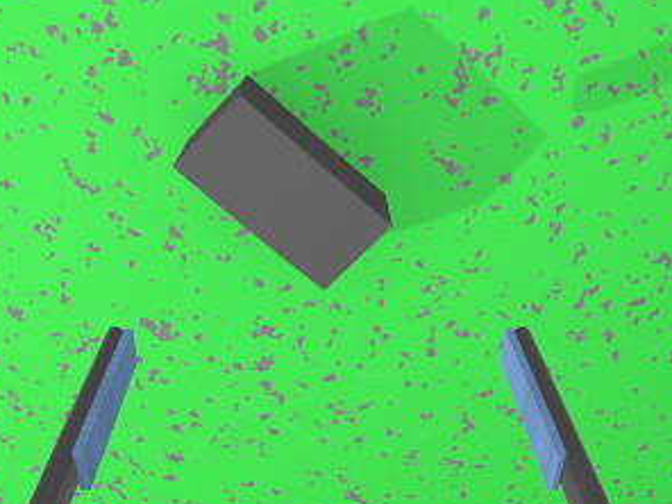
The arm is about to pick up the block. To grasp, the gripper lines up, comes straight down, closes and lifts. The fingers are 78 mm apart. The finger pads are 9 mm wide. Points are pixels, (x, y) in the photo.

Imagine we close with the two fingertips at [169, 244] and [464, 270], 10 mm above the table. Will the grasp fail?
Yes
